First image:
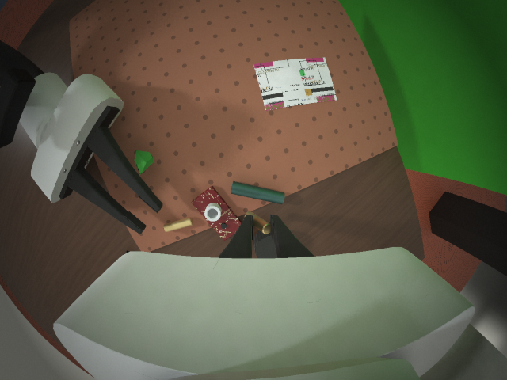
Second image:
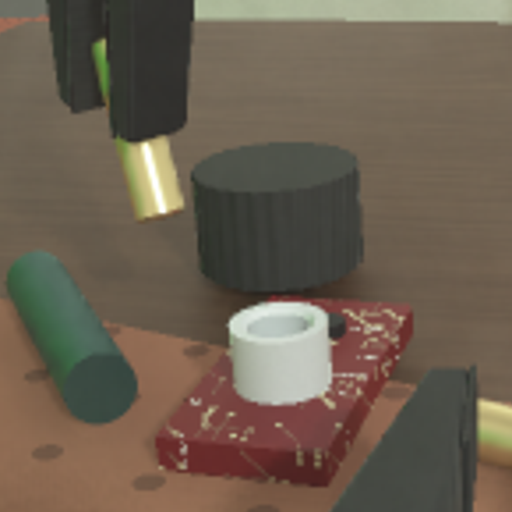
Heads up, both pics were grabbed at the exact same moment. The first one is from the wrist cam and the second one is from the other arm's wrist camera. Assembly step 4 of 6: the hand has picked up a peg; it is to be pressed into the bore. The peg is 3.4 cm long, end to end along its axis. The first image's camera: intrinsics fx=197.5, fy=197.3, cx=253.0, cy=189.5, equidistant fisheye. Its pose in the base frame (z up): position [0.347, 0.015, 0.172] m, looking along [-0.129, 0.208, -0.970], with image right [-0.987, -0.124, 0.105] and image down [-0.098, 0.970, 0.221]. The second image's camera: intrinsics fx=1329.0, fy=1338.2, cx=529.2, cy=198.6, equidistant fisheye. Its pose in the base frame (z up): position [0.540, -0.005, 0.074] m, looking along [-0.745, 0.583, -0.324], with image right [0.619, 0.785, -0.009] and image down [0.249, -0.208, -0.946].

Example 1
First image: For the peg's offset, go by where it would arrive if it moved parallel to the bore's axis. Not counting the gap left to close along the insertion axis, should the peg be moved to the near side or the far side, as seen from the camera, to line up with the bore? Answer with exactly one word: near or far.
far
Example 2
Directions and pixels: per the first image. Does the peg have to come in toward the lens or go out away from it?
out
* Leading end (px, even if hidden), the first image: x=248, y=215
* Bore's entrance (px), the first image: x=212, y=213
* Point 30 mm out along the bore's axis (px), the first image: x=209, y=225
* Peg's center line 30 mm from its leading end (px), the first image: x=265, y=227
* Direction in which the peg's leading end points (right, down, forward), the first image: [-0.48, -0.22, 0.85]
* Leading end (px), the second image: x=161, y=218
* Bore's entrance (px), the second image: x=278, y=321
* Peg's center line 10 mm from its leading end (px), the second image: x=147, y=164
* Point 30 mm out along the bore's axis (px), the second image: x=264, y=144
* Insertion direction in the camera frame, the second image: [0.01, 0.95, 0.32]
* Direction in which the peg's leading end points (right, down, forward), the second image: [0.27, 0.96, 0.03]
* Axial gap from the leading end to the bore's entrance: 9.3 mm
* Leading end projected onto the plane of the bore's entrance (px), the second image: x=166, y=266
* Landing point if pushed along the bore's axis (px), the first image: x=247, y=212
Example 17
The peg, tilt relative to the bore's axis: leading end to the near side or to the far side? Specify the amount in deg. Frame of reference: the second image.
Near side, 20°
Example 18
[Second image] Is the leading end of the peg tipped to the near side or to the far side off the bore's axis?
Near side
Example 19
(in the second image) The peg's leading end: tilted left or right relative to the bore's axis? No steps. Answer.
Right
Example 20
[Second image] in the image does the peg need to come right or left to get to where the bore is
right
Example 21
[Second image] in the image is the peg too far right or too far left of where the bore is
too far left
